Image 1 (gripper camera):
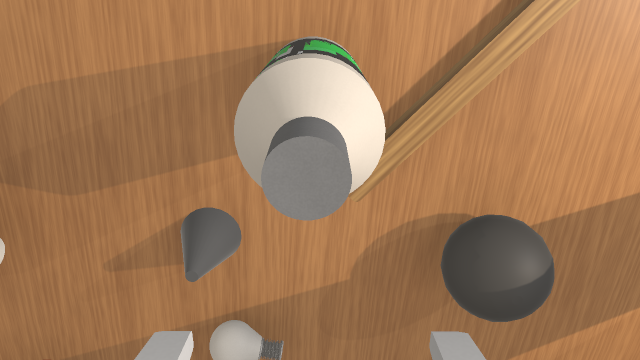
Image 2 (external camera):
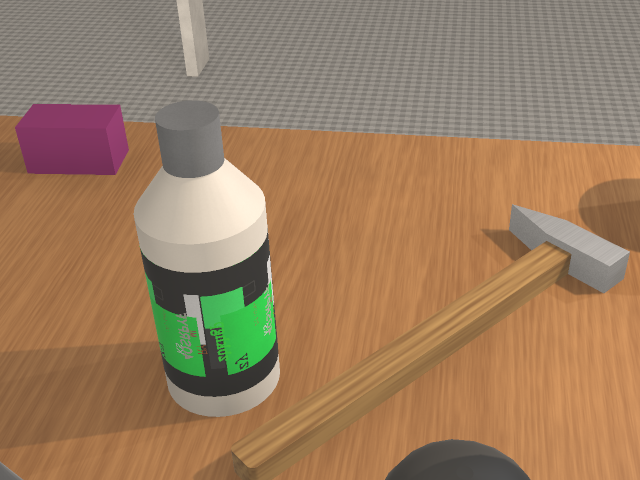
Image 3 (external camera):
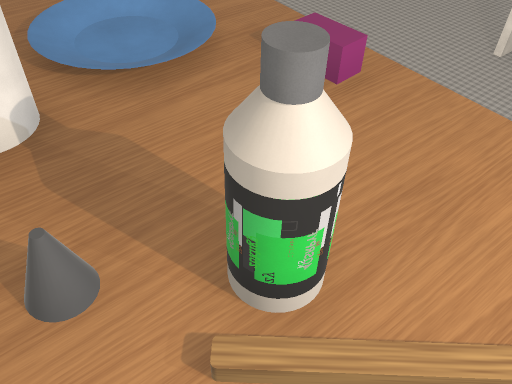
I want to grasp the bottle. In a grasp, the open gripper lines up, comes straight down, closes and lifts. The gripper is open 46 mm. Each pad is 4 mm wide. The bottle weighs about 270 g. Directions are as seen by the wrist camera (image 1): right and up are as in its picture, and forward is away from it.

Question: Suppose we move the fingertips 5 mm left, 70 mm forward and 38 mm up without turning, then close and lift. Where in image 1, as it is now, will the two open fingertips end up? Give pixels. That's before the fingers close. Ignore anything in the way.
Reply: (236, 158) and (367, 158)

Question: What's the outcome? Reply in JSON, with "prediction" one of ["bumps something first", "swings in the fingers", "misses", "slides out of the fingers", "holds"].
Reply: {"prediction": "holds"}

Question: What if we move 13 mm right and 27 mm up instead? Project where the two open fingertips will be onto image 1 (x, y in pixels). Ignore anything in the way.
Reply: (257, 200) and (495, 201)

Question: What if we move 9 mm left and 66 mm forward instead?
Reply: (223, 268) and (357, 269)

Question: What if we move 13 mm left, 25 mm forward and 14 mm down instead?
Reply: (171, 357) and (354, 358)
